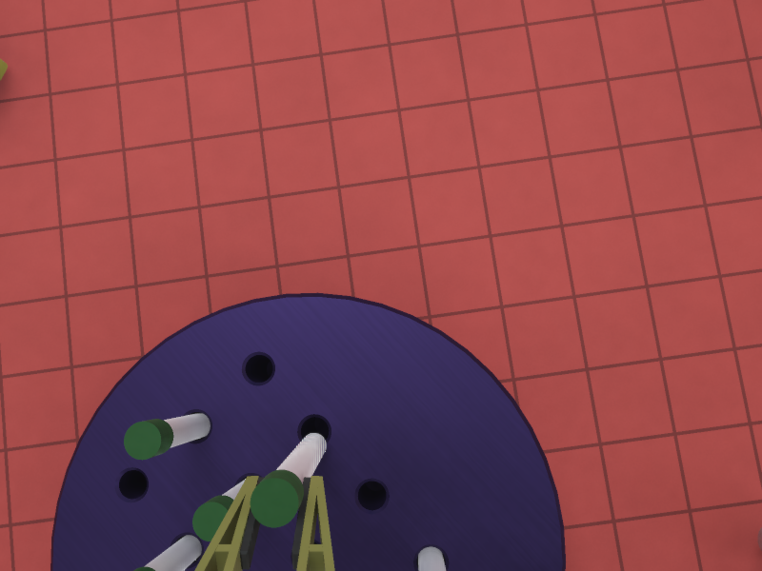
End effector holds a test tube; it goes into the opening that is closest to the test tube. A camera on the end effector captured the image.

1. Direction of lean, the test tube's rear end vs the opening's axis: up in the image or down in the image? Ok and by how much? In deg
2° down
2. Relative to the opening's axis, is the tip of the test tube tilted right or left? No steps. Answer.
Left
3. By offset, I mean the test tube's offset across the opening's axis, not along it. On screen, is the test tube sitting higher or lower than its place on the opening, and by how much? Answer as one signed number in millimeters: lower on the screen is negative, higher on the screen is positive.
-5.1 mm
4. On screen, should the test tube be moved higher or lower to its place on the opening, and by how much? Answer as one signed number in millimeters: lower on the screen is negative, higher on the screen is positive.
+5.1 mm
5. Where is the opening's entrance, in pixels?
[314, 431]
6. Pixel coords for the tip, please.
[314, 445]
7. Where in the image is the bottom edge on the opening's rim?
[314, 446]
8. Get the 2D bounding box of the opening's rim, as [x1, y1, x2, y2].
[300, 417, 328, 445]
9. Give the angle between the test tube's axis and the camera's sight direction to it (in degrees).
10
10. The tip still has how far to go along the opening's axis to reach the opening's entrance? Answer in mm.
Can't tell exactly from nearly end-on: about 0 to 5 mm. A look from the side would settle it.
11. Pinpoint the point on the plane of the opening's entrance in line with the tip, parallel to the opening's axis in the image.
[314, 445]
